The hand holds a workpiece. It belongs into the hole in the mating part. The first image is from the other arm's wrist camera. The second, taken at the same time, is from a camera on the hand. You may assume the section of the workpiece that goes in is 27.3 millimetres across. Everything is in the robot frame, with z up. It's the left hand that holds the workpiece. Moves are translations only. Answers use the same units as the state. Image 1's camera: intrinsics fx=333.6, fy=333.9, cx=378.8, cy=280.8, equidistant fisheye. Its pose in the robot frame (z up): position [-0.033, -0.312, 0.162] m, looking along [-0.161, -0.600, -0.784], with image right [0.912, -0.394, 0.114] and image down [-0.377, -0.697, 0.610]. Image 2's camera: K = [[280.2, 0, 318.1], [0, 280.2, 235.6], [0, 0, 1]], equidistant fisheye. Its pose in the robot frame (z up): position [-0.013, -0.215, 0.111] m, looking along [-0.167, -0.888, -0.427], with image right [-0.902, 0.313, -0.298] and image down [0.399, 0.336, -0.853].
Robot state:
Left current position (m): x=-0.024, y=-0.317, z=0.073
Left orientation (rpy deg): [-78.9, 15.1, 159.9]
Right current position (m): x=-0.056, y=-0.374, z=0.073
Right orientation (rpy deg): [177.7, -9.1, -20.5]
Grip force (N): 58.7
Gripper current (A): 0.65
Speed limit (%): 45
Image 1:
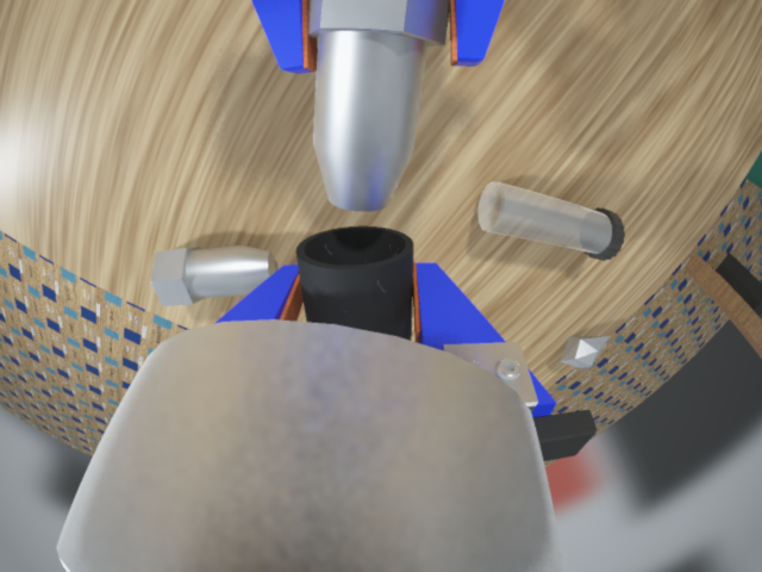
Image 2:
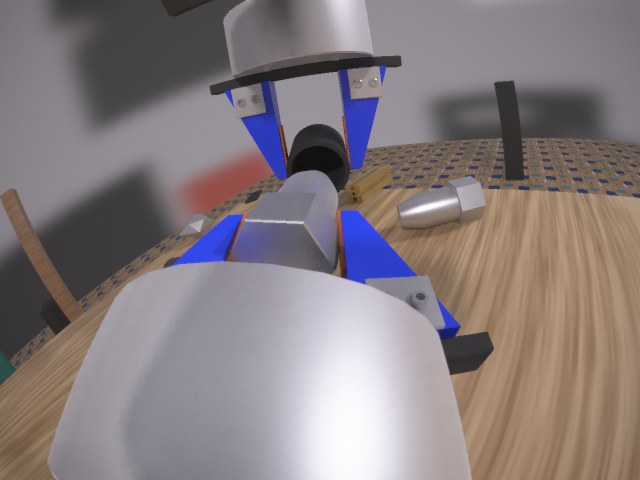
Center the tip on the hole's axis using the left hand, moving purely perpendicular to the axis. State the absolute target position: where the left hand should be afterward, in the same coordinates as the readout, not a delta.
x=-0.026, y=-0.316, z=0.075

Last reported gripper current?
0.65 A

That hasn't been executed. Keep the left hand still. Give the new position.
x=-0.024, y=-0.317, z=0.073
